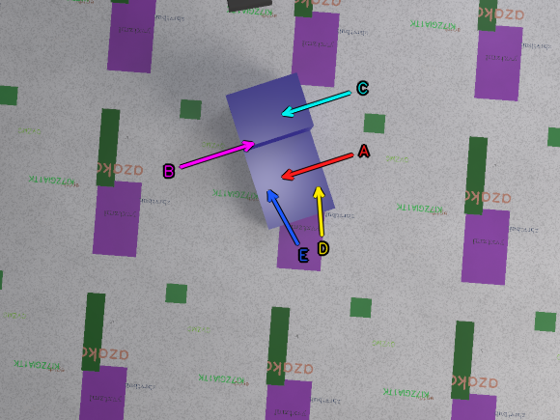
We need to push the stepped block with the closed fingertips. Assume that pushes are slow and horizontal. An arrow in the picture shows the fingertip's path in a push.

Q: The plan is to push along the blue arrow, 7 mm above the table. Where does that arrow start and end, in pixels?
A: From (297, 243) to (269, 191)

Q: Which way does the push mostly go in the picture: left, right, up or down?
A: up

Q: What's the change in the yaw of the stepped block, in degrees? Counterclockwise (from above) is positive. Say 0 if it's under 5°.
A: -12
